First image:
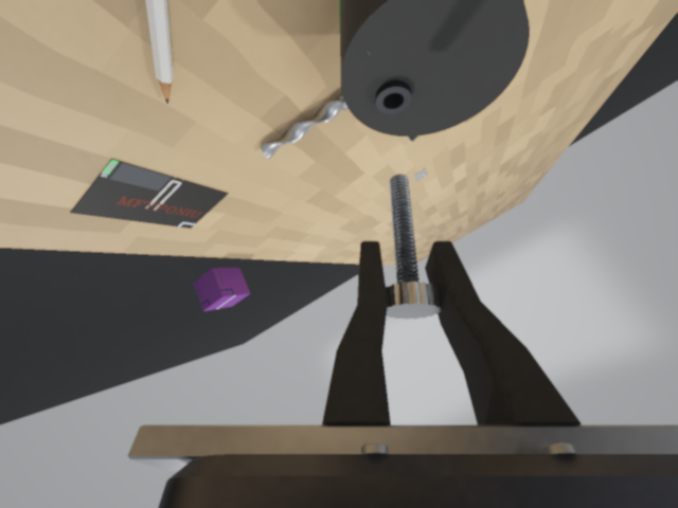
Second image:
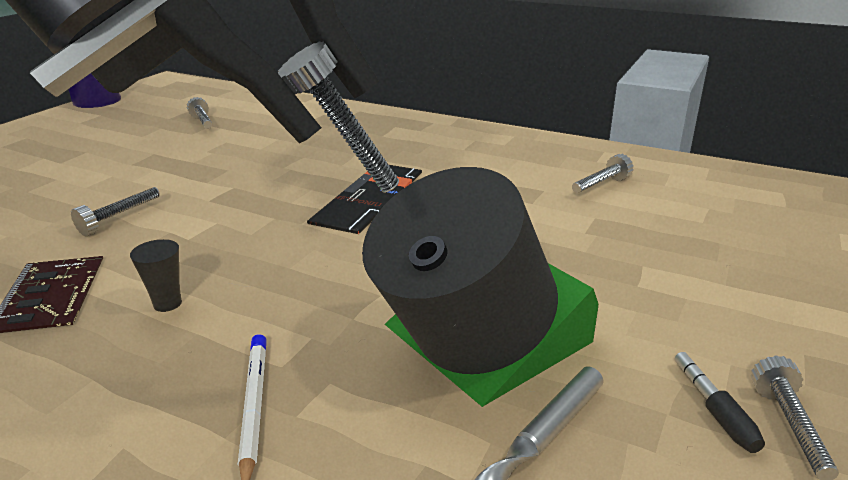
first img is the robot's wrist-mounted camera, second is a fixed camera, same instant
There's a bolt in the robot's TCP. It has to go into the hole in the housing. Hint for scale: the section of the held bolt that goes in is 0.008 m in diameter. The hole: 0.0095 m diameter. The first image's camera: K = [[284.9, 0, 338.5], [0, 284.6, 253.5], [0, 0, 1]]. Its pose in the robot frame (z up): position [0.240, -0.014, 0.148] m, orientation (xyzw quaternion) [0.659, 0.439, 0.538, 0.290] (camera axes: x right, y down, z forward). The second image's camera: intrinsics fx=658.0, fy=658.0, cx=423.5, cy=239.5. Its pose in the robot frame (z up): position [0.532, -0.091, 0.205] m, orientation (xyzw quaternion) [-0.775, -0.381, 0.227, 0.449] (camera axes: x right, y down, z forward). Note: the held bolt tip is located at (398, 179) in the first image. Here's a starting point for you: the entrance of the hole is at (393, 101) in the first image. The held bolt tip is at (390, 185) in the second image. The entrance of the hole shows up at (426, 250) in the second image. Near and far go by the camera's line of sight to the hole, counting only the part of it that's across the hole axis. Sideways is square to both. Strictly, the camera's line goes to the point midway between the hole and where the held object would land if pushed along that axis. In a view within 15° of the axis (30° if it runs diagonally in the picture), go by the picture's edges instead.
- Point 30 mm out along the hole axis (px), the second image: (397, 201)
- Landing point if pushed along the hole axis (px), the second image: (428, 251)

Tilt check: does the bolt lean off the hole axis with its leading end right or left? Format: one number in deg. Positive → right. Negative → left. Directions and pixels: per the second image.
4.6
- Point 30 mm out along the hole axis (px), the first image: (397, 159)
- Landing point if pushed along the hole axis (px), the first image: (393, 103)
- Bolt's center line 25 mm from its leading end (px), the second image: (353, 133)

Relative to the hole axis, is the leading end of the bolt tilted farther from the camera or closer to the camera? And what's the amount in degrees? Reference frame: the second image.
10.4° closer

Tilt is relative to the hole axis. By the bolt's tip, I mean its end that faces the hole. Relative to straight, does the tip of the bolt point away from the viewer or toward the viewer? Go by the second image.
toward

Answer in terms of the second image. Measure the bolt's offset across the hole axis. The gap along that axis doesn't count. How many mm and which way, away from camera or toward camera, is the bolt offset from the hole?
1 mm toward the camera.

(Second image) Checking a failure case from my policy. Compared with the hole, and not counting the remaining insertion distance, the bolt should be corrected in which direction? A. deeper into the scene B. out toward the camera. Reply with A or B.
A

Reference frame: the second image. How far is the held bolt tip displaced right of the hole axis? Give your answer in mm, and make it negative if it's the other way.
1

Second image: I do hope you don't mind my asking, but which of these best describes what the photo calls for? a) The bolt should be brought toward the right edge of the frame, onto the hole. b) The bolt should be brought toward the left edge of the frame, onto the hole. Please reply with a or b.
b

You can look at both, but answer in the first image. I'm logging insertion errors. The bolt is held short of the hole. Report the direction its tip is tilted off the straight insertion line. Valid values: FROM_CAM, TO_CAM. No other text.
FROM_CAM

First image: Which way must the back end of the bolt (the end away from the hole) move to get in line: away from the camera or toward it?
Away from the camera
